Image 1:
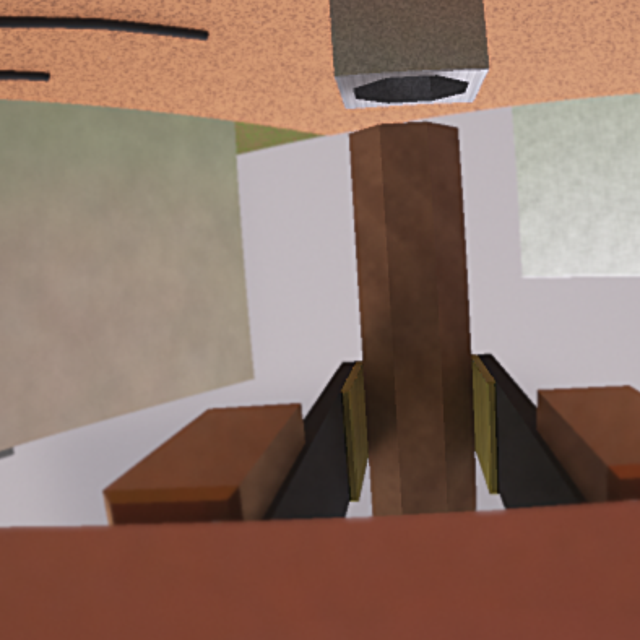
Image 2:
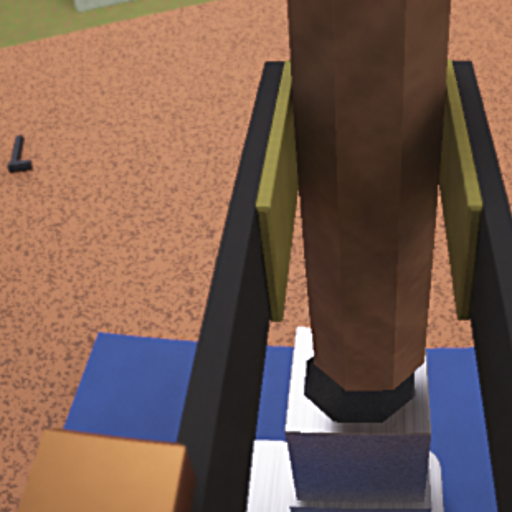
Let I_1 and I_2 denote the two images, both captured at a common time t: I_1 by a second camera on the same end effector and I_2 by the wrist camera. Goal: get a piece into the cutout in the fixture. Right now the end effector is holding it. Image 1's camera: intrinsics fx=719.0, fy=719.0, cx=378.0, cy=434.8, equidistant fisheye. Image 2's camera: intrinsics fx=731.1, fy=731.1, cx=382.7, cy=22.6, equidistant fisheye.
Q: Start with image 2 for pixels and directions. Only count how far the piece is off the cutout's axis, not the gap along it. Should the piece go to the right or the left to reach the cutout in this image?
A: The left
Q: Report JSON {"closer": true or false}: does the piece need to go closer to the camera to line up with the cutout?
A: {"closer": true}
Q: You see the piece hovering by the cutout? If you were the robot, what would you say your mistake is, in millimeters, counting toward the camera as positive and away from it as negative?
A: -2 mm
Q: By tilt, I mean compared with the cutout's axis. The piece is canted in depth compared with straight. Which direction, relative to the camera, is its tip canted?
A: Away from the camera
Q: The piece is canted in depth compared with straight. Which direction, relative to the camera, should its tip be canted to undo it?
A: Toward the camera
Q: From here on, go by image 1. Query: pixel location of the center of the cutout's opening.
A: [410, 90]
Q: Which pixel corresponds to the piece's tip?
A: [403, 134]
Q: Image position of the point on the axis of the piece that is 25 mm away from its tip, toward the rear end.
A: [409, 232]
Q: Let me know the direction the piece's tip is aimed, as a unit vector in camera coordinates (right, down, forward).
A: [-0.06, -0.98, -0.19]
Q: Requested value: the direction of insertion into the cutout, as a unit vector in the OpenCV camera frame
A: [-0.07, -0.97, -0.24]
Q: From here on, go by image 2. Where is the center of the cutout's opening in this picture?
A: [359, 378]
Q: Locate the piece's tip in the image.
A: [368, 346]
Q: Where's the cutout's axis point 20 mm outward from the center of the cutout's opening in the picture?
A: [357, 328]
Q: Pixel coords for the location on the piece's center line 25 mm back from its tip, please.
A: [368, 280]
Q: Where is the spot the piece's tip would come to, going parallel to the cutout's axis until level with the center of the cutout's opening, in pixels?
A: [369, 373]
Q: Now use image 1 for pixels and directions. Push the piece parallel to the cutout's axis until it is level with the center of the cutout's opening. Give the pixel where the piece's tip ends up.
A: [400, 92]
